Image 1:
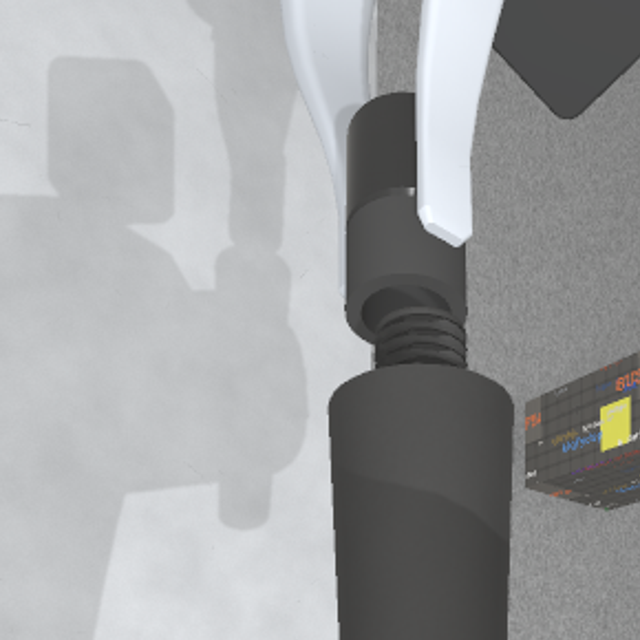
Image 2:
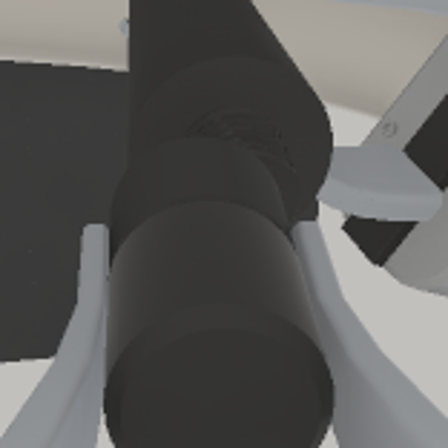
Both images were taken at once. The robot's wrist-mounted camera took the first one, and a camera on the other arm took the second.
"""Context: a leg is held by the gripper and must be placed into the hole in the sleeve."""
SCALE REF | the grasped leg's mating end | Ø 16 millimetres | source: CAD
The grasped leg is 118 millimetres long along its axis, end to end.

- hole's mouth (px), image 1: [406, 315]
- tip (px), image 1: [420, 331]
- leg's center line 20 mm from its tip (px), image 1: [421, 440]
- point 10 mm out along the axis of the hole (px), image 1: [406, 363]
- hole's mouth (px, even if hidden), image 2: [196, 216]
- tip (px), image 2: [246, 201]
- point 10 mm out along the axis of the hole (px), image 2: [192, 181]
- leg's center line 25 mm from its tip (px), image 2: [222, 124]
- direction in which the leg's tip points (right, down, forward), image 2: [0.10, 0.32, -0.94]
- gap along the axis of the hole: 9 mm
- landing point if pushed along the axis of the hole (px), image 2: [252, 232]
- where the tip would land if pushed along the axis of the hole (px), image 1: [420, 288]
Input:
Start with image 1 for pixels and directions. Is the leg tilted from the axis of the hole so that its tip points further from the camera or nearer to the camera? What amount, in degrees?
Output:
nearer, 4°
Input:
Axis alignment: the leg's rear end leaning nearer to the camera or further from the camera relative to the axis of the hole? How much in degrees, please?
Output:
further, 4°
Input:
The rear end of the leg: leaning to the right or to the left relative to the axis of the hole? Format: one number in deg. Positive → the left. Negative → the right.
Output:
0
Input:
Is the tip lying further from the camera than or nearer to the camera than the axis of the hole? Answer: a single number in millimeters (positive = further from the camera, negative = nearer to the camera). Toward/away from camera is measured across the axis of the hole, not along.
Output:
-7
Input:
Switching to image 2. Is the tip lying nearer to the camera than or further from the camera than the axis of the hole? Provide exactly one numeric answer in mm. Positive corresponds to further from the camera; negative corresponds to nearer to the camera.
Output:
4
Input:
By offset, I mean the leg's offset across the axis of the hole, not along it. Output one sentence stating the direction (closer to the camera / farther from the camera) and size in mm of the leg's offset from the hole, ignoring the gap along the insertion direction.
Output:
The leg is 4 mm farther from the camera.
